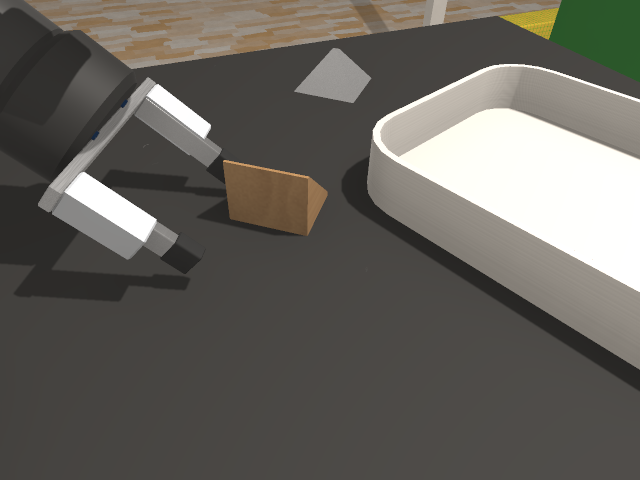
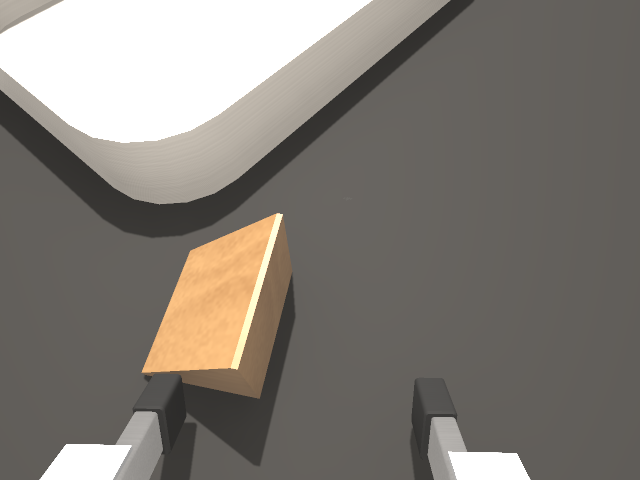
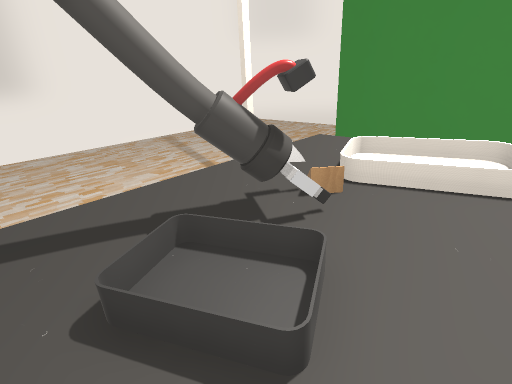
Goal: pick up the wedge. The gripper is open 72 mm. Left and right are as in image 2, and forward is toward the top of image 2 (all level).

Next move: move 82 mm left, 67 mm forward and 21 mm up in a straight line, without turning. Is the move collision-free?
No
